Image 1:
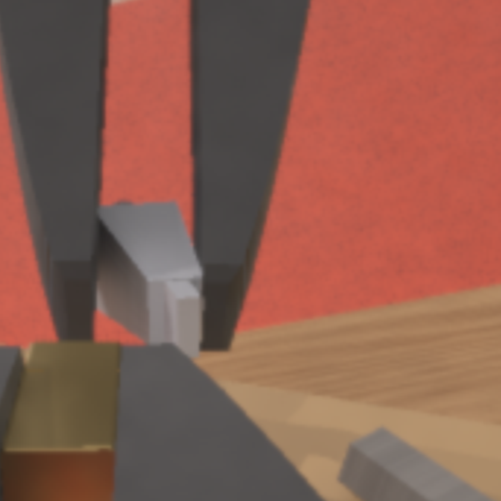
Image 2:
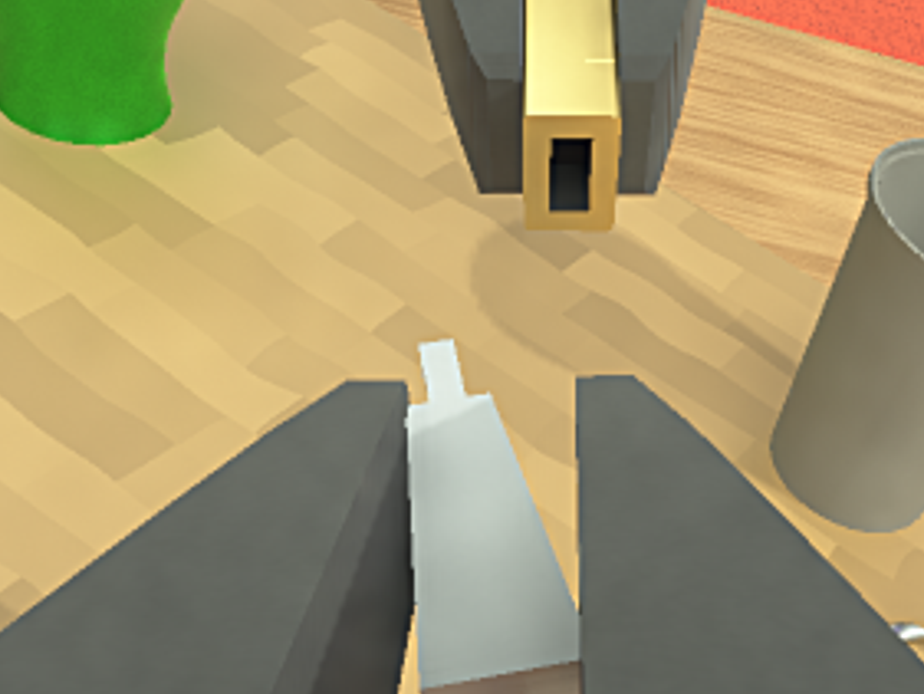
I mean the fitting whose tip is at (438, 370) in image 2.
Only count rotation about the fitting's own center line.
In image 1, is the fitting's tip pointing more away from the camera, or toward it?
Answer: toward
